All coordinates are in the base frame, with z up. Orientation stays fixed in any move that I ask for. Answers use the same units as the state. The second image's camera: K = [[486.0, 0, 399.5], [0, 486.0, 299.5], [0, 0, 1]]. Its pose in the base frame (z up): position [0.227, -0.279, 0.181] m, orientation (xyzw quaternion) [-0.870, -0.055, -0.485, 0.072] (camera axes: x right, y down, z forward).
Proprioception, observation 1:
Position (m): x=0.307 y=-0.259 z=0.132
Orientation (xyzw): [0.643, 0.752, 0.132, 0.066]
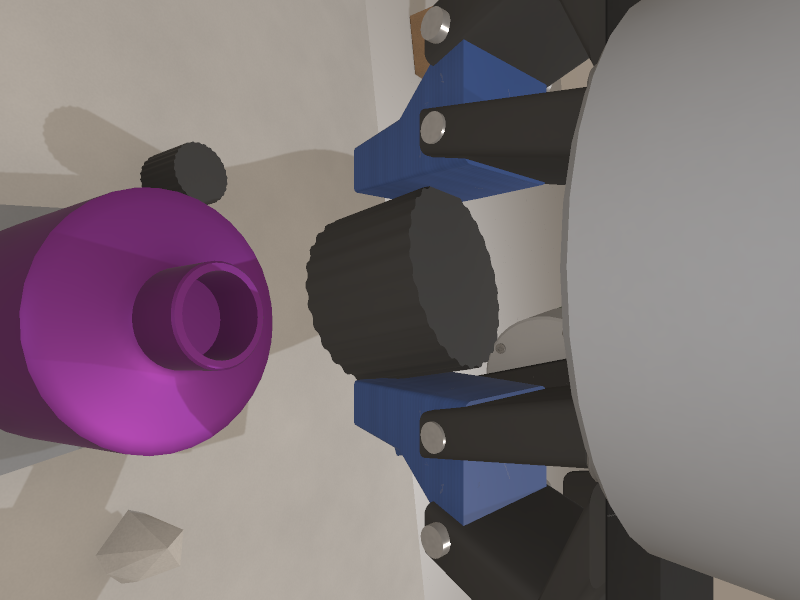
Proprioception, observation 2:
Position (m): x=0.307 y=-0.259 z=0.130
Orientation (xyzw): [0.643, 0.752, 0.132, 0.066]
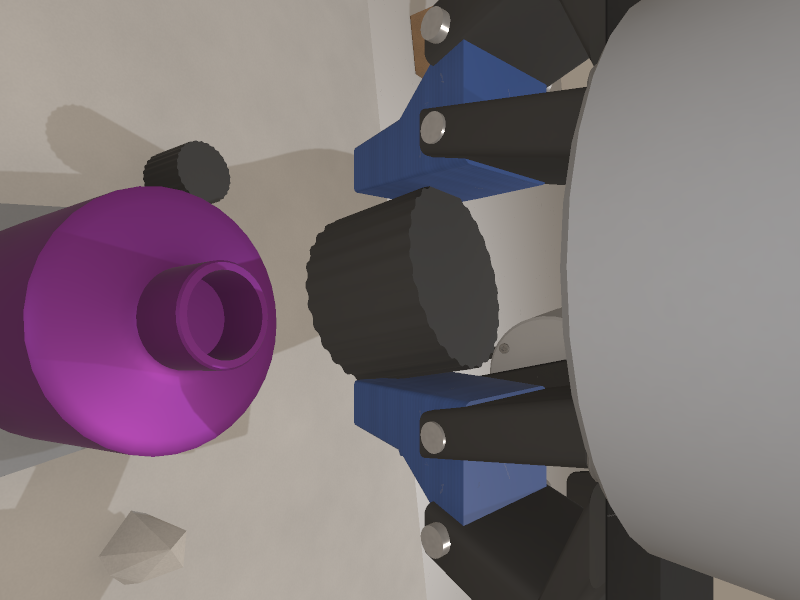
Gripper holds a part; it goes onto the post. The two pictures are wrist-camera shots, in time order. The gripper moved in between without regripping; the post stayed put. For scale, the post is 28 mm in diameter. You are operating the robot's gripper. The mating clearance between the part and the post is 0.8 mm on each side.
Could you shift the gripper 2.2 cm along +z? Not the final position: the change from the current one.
x=0.000 y=0.000 z=0.022
